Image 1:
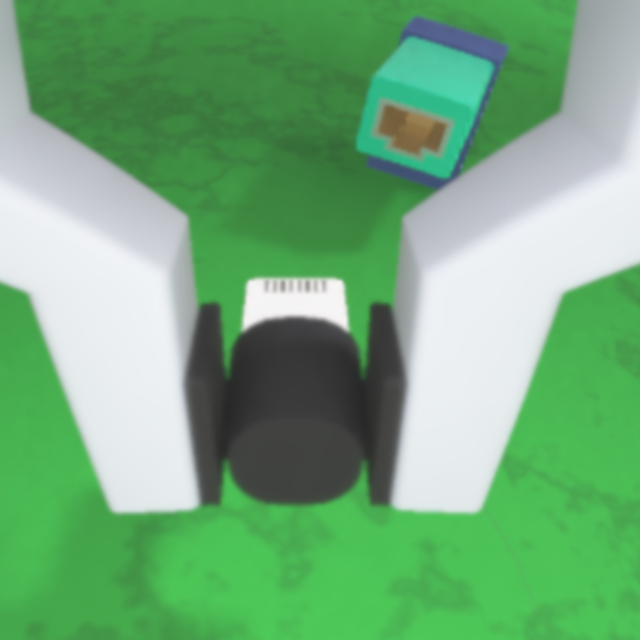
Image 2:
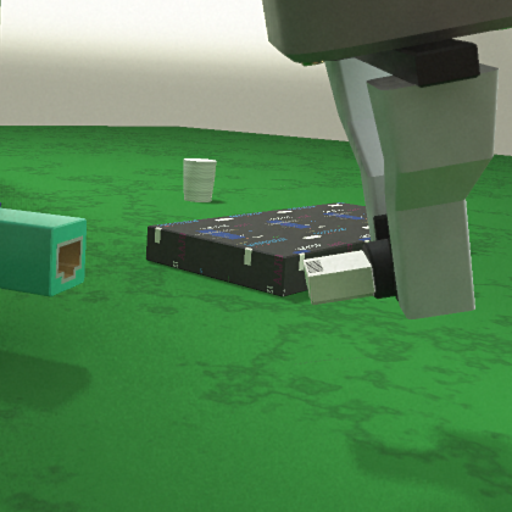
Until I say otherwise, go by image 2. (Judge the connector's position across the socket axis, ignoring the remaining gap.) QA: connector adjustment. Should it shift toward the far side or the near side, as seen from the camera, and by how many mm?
Far side, 2.2 mm

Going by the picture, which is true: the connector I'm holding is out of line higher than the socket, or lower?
higher

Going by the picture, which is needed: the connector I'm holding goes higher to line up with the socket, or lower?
lower

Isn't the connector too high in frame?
Yes

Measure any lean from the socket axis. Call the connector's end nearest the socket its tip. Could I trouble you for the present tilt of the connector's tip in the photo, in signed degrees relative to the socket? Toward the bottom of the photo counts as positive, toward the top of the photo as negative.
+17°

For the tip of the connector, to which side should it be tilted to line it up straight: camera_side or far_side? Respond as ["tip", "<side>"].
["tip", "far_side"]
